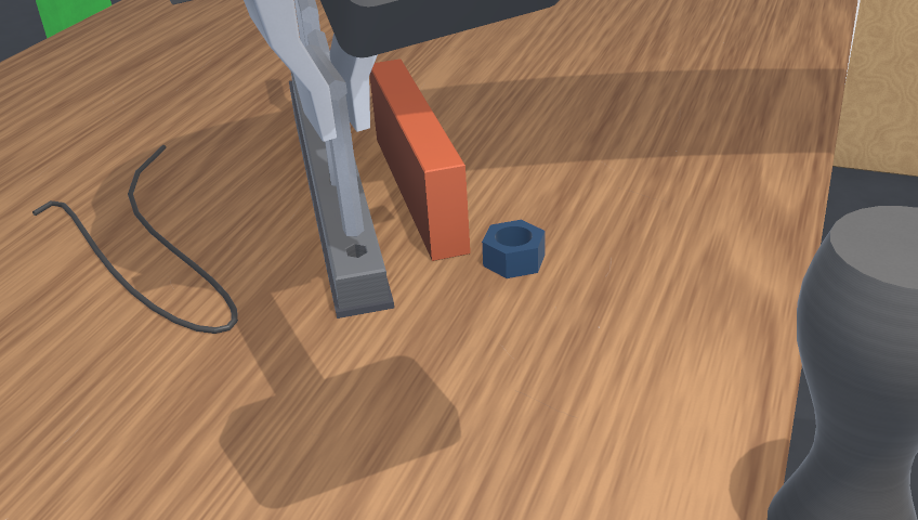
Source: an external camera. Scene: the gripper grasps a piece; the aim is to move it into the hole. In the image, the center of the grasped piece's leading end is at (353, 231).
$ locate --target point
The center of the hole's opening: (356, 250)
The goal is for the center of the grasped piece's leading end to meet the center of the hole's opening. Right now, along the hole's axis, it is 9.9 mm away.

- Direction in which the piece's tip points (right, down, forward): [0.04, 0.74, 0.67]
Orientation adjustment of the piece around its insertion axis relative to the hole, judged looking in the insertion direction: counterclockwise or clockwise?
clockwise
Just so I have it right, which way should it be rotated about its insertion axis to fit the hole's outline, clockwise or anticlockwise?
Clockwise
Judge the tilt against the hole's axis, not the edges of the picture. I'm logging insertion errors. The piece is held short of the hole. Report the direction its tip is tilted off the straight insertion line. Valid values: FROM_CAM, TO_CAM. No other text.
FROM_CAM
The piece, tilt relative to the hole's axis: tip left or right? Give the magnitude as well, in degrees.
1 degree right
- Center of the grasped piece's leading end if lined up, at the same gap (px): (354, 232)
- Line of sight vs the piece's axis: 50 degrees
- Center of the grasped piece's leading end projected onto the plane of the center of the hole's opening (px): (356, 249)
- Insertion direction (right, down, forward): [0.03, 0.77, 0.63]
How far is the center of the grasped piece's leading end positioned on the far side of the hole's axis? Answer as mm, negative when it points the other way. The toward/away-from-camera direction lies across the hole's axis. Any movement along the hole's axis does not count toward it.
+1
